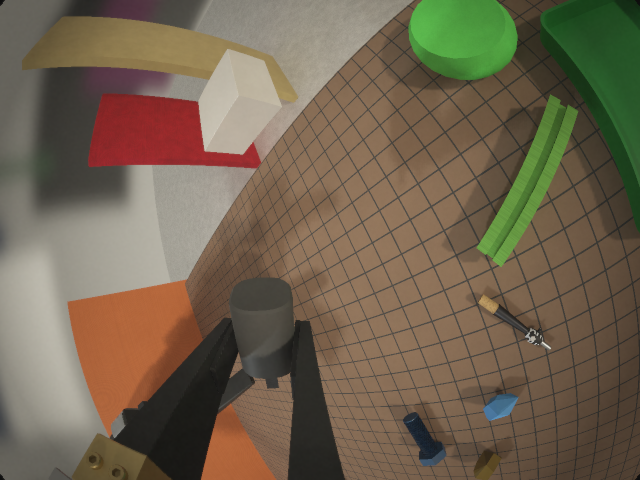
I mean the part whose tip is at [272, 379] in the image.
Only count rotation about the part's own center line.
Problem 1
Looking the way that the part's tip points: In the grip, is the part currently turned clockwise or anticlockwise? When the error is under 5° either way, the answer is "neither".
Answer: Anticlockwise
